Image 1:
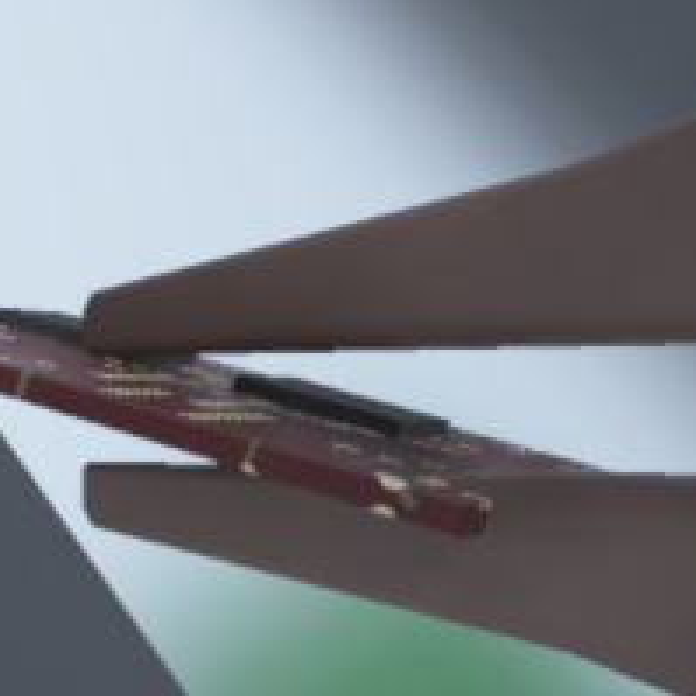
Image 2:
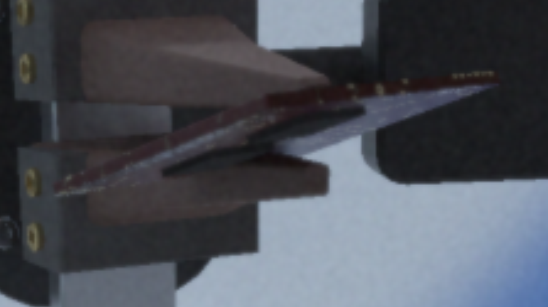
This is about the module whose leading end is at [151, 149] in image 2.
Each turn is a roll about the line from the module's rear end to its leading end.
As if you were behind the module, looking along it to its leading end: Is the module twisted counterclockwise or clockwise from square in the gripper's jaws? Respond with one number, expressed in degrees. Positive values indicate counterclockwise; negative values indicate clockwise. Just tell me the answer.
-18
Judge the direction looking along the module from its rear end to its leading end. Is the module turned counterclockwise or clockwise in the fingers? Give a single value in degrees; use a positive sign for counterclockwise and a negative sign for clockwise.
-18
